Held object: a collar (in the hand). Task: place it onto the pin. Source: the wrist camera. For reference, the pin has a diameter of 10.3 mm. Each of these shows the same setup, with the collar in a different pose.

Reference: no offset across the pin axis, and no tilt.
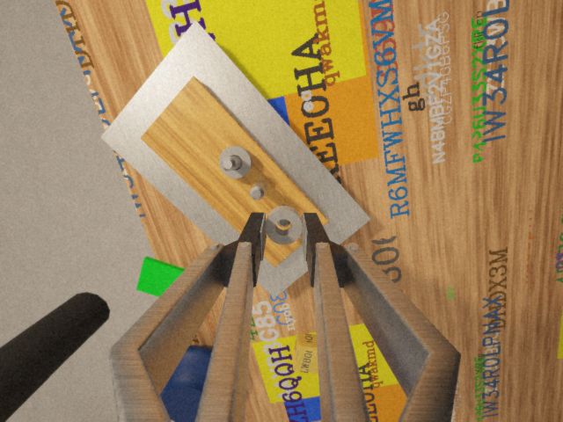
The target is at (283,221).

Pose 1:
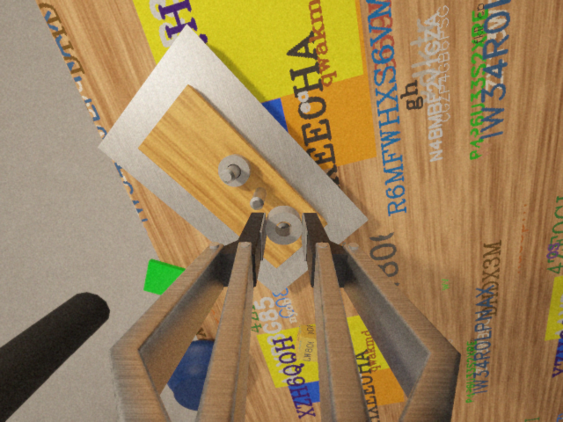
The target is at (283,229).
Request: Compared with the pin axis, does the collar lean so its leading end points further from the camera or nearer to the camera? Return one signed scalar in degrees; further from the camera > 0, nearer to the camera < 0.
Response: -5
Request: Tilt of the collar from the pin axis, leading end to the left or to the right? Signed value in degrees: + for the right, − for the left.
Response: -1
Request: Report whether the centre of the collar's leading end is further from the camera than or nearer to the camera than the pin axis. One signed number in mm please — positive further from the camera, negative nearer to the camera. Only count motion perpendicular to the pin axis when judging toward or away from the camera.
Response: -9
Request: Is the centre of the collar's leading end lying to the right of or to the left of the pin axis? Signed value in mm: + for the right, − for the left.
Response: 0

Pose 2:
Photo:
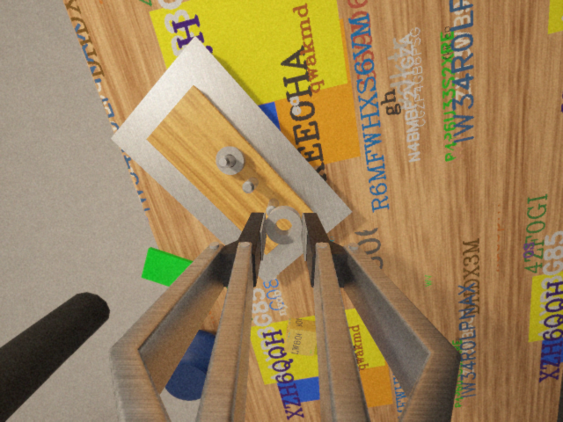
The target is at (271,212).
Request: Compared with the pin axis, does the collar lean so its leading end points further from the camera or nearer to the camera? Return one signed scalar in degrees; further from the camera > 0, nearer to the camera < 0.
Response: +3
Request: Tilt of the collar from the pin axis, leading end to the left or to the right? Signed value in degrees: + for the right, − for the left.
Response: +4
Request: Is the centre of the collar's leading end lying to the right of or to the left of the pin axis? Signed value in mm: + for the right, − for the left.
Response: +11

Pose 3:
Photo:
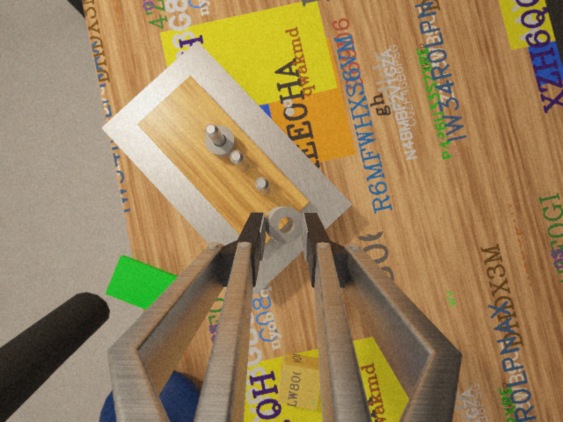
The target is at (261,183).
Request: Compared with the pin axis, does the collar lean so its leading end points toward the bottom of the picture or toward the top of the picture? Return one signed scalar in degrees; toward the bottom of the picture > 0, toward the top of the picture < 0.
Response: -4
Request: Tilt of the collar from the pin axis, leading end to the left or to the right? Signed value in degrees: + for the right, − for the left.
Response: -20
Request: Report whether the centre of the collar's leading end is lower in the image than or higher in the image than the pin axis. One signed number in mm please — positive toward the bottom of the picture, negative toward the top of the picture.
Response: +30
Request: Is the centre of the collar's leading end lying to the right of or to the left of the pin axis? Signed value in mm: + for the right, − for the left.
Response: +15

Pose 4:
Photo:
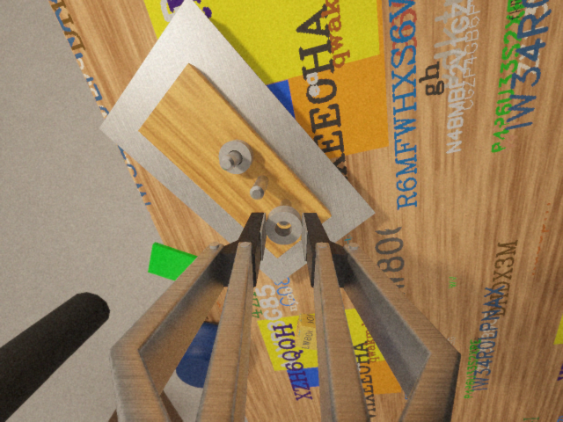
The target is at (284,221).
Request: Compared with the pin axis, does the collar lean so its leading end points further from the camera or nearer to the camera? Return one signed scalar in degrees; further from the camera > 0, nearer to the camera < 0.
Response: 0
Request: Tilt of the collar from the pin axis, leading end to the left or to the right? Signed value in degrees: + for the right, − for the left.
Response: 0
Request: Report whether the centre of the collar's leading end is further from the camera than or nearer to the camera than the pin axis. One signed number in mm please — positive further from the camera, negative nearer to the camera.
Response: 0
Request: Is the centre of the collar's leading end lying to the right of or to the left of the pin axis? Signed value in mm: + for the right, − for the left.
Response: 0

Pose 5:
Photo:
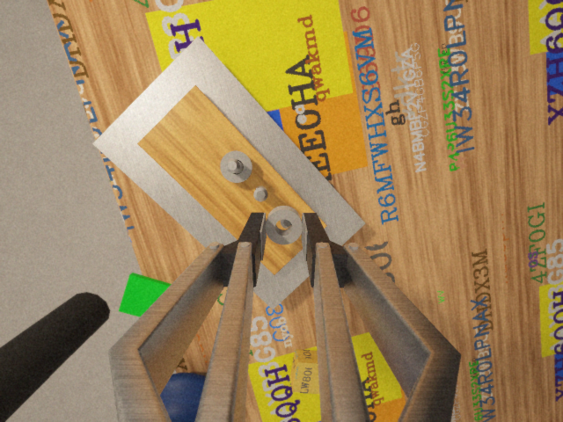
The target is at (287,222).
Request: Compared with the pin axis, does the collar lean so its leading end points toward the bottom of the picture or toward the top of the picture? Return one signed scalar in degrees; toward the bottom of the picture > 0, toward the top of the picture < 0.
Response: -6
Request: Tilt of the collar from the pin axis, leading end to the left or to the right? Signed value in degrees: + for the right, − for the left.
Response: +5
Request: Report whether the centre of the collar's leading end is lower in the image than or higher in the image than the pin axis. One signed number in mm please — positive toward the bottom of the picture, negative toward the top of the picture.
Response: -1
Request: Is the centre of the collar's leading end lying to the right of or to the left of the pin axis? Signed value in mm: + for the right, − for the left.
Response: -3

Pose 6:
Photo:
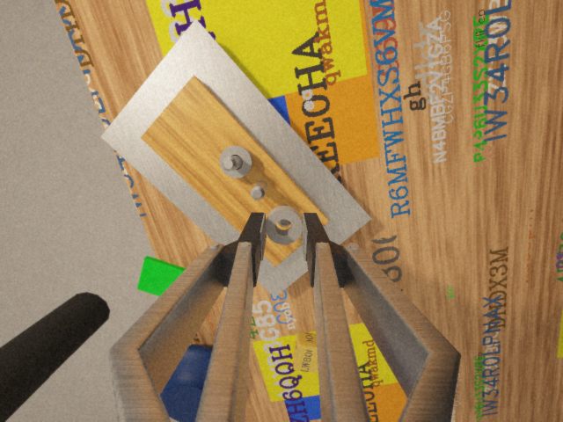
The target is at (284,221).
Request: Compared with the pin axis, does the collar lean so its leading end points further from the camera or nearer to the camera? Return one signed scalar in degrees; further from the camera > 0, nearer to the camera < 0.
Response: 0
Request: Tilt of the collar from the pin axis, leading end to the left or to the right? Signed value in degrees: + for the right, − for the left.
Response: 0
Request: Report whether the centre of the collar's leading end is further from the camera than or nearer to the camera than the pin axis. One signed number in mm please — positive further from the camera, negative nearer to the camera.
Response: 0
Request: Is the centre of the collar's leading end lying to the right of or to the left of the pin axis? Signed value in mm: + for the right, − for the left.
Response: -1

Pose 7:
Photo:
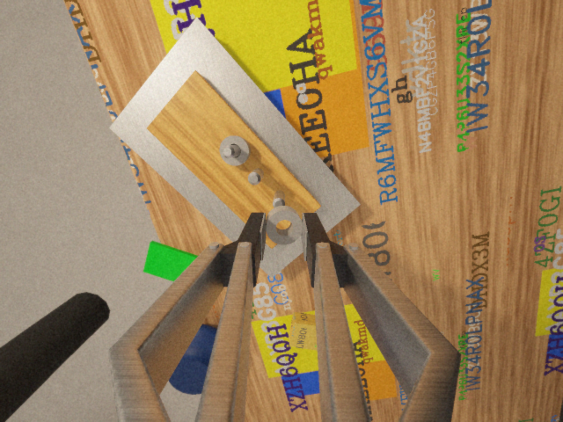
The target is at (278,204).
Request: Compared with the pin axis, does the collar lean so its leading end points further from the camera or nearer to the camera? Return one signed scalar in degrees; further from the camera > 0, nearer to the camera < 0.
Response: -1
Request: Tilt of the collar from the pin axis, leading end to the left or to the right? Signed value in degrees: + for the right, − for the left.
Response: -6
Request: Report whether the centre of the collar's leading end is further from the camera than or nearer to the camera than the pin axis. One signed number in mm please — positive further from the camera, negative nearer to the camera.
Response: +7
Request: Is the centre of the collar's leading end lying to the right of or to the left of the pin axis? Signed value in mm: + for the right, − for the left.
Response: +4
